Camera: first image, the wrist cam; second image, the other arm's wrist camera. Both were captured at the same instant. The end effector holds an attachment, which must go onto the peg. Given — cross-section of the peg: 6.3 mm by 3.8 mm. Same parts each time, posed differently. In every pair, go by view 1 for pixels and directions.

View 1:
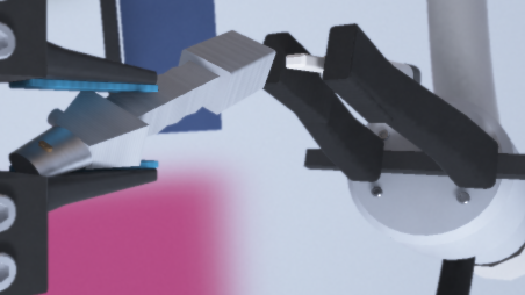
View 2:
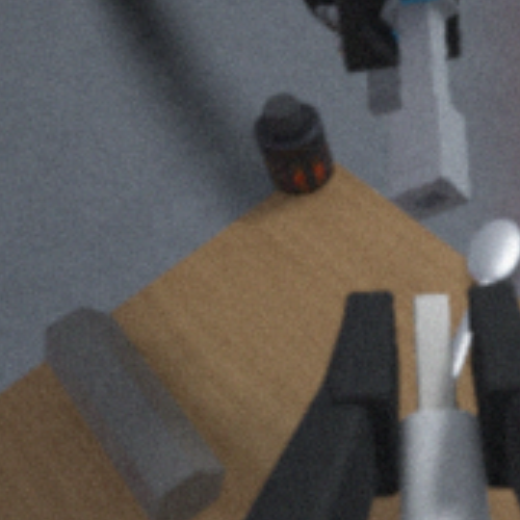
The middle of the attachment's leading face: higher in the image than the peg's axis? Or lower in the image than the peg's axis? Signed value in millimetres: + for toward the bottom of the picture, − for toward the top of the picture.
+1.5
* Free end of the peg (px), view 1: (294, 60)
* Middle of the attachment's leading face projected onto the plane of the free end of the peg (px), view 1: (298, 66)
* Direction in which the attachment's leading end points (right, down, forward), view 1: [0.63, -0.32, 0.71]
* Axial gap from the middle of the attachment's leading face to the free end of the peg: 26.8 mm

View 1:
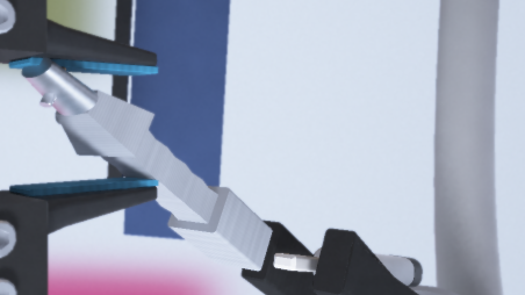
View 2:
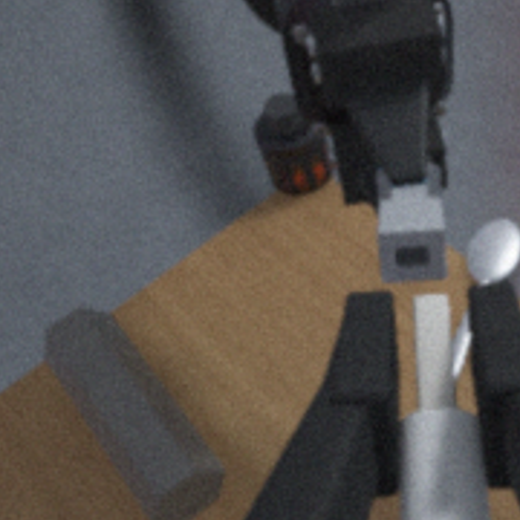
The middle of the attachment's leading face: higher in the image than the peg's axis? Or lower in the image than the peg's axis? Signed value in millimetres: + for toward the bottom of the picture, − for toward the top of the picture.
-2.7
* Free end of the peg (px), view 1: (283, 261)
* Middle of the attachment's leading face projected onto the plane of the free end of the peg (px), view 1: (274, 249)
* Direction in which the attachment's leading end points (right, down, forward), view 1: [0.58, 0.53, 0.61]
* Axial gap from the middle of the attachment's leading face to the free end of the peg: 15.0 mm

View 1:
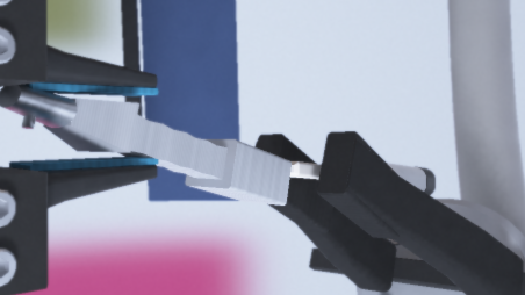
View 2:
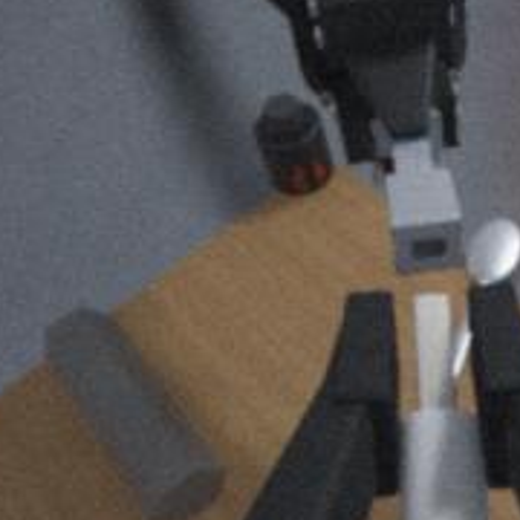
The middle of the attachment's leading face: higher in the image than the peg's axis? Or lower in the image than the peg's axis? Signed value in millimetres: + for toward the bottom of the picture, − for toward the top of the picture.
+3.8
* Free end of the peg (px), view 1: (286, 168)
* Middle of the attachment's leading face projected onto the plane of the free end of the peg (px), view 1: (286, 183)
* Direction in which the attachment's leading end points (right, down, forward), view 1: [0.73, 0.25, 0.64]
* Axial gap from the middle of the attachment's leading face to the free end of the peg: 9.5 mm

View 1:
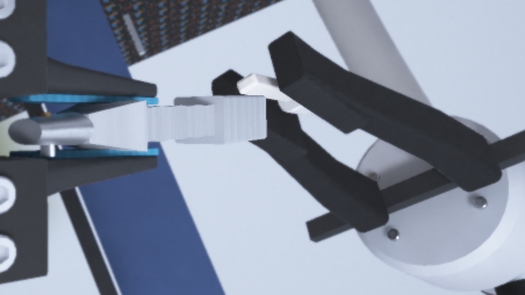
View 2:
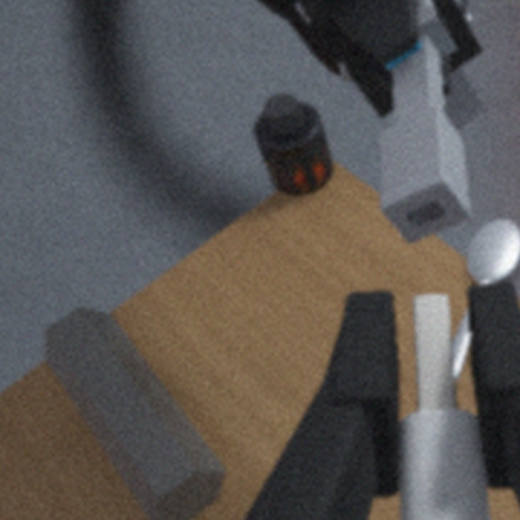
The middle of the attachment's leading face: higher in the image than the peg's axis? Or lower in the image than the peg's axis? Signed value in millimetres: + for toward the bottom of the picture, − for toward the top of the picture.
+9.0
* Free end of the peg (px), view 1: (245, 83)
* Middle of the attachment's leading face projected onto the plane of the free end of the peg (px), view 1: (262, 119)
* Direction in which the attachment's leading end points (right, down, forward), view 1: [0.61, -0.04, 0.79]
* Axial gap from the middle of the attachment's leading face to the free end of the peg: 10.1 mm
